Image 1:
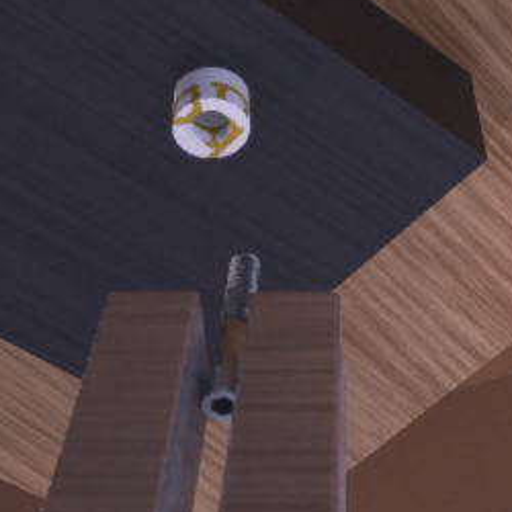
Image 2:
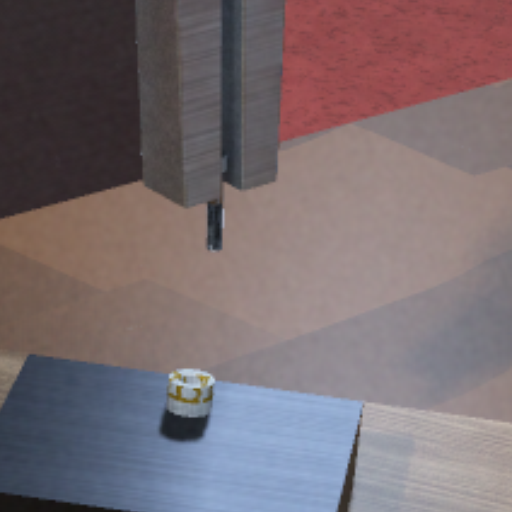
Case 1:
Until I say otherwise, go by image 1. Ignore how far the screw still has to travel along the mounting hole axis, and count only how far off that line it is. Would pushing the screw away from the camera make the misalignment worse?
No

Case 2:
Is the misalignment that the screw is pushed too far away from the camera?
No

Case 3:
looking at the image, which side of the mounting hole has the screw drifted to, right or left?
right

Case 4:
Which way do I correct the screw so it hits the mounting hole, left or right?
left

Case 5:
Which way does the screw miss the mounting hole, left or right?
right

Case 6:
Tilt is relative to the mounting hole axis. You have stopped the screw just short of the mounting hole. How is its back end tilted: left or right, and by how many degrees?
Left, 7°

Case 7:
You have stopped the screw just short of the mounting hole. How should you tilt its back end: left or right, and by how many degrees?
Right, 7°
